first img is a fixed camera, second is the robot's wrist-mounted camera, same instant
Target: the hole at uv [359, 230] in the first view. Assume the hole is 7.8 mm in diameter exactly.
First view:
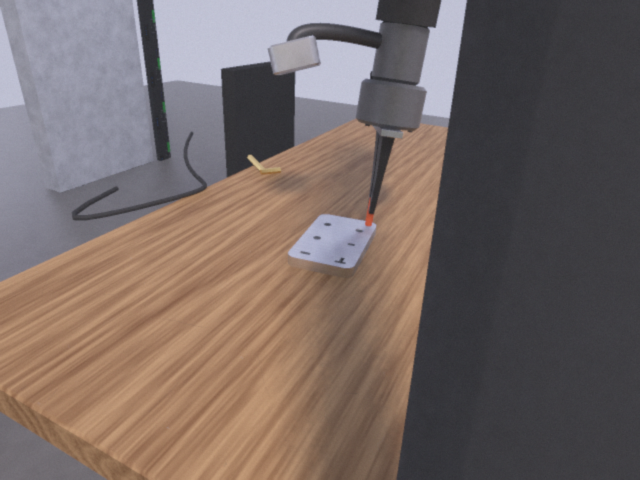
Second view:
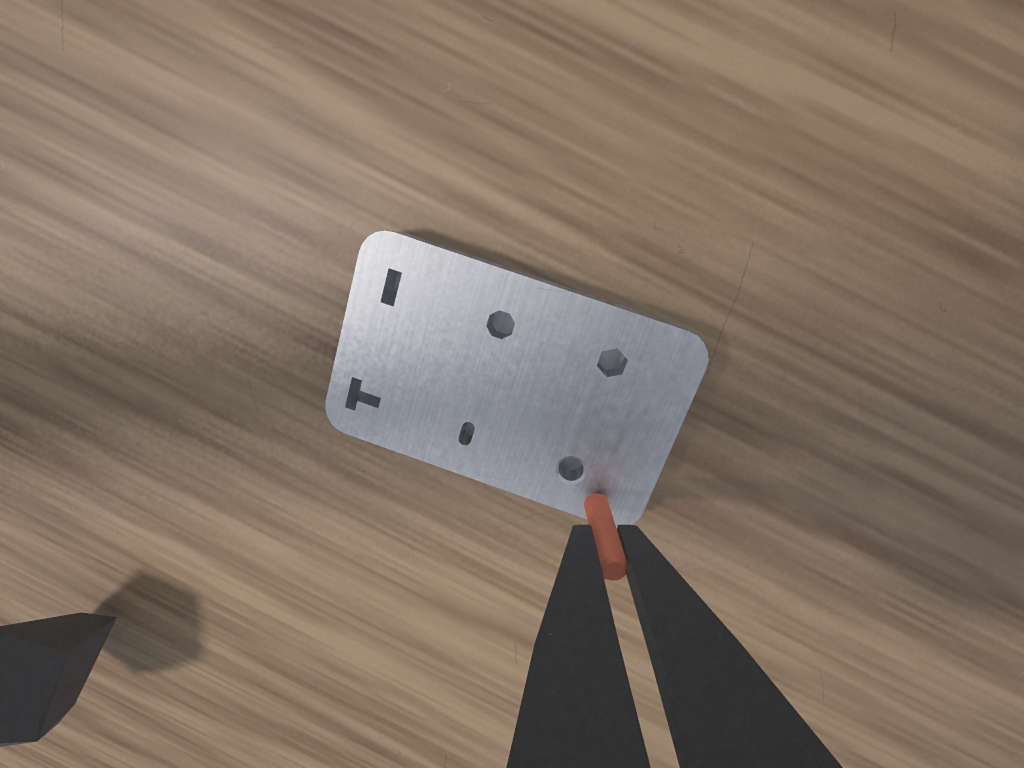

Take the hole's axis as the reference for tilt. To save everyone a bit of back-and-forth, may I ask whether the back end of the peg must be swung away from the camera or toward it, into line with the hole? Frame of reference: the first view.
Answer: Toward
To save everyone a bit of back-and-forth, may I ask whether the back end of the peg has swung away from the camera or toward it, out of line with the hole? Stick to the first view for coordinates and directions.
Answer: Away
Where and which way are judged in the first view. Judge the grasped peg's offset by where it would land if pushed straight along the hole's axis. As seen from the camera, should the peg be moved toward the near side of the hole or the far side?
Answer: near
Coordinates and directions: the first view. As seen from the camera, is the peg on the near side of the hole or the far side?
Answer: far
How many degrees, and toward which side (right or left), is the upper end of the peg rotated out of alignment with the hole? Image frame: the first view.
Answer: 5° to the right
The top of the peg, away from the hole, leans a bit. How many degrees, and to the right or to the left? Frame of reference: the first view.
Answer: 5° to the right
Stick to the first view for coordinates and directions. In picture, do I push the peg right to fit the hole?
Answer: No
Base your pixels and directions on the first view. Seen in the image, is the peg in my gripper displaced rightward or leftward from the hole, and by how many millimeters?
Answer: Rightward, 8.3 mm
